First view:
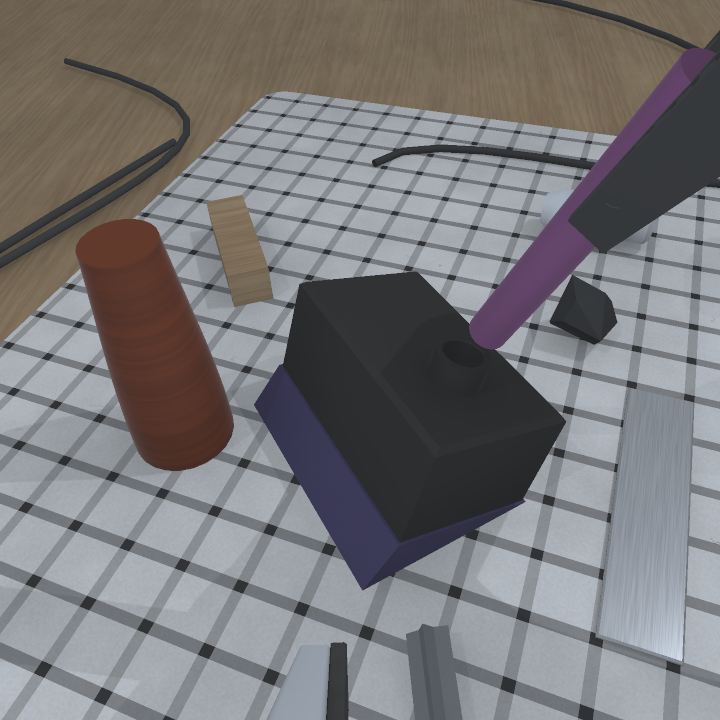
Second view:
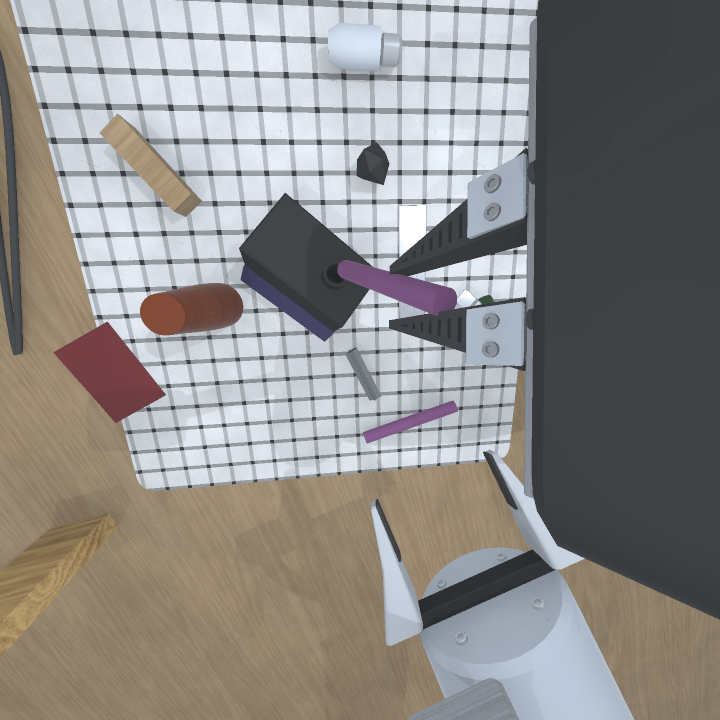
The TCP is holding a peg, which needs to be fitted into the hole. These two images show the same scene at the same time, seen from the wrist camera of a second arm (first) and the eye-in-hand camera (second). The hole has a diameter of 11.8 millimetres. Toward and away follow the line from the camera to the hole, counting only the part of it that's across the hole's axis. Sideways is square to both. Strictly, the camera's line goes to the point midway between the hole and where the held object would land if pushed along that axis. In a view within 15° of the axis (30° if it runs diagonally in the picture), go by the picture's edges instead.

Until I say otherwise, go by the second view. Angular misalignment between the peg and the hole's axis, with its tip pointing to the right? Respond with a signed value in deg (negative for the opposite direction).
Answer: -12
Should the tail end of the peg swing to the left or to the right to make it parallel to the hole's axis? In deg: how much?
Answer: left, 12 degrees
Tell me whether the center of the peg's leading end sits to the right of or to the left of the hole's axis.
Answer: right
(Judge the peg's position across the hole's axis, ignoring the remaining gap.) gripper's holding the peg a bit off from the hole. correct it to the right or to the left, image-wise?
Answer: to the left
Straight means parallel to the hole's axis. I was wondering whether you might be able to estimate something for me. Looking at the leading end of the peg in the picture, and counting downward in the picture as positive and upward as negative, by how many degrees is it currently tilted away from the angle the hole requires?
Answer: -23°
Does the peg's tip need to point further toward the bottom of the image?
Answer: Yes
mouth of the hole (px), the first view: (463,352)
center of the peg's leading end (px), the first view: (488,331)
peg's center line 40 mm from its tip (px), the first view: (564,243)
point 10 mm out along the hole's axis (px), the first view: (475,322)
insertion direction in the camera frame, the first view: [-0.22, 0.78, 0.59]
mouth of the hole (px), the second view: (336,273)
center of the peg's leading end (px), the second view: (345,269)
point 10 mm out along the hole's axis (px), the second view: (339,268)
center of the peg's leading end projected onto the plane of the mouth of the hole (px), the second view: (342,273)
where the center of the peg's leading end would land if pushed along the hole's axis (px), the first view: (476,358)
